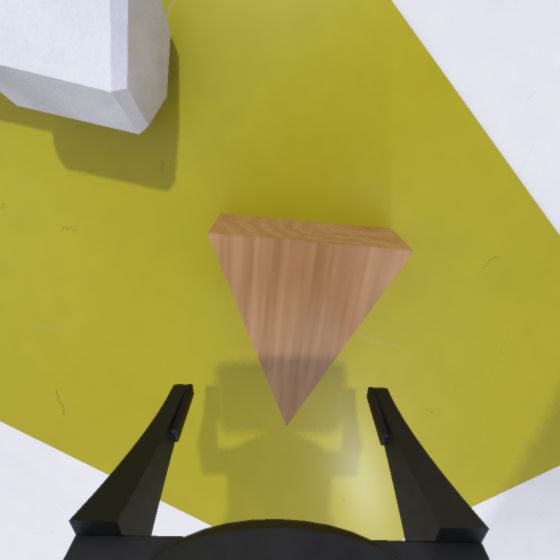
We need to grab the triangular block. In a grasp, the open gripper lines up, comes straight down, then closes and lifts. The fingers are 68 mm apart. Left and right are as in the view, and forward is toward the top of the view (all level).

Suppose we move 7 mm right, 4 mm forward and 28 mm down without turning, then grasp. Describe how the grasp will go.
It's held firmly, and lifts cleanly.
